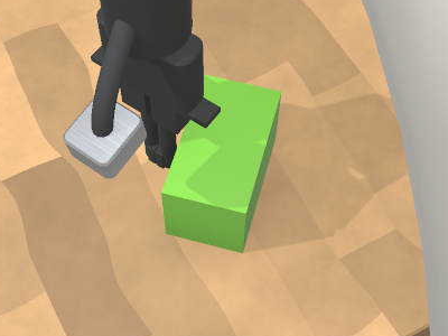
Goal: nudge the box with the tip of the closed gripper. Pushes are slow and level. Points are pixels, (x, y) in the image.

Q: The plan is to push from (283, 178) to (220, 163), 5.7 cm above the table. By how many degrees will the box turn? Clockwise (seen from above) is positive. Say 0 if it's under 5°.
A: 25
